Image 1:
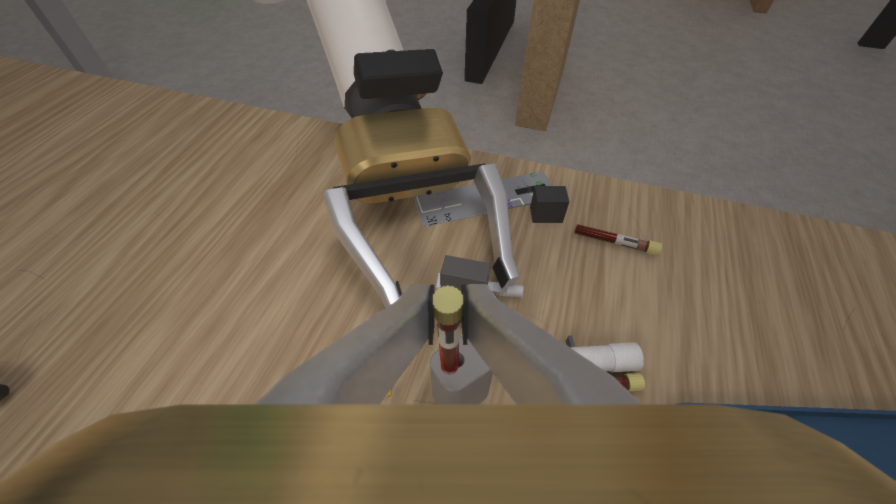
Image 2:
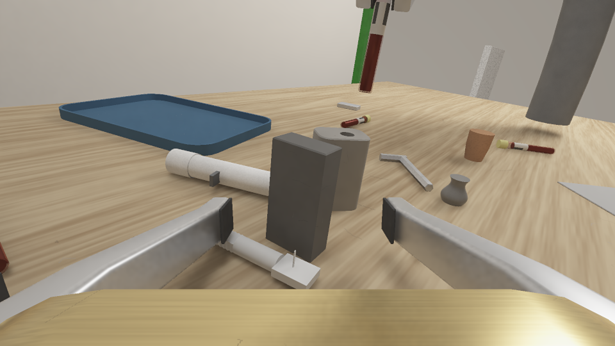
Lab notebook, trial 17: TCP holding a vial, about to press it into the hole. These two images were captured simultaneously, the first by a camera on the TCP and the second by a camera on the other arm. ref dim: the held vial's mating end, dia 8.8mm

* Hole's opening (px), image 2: (347, 134)
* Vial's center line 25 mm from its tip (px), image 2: (373, 50)
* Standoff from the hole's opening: 0.026 m
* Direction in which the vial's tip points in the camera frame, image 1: [0.01, 0.57, 0.82]
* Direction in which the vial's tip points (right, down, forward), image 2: [-0.14, 0.93, 0.34]
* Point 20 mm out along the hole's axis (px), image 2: (352, 102)

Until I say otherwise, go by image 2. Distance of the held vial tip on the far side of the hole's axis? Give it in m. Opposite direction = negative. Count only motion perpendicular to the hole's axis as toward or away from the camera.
+0.013

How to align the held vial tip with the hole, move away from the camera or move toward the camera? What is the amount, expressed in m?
0.013 m toward
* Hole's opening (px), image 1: (456, 359)
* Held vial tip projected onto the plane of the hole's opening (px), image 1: (449, 385)
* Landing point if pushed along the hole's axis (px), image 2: (357, 130)
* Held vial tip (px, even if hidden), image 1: (449, 366)

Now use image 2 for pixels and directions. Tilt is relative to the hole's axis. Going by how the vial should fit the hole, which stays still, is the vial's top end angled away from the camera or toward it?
The top end is angled 4 degrees away from the camera.
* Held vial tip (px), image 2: (364, 92)
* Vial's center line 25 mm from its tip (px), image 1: (449, 346)
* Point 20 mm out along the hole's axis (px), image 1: (456, 343)

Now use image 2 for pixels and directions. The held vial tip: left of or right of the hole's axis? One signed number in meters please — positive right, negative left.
+0.006

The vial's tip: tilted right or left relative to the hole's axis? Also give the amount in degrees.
1 degree left
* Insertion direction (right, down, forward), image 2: [-0.11, 0.91, 0.40]
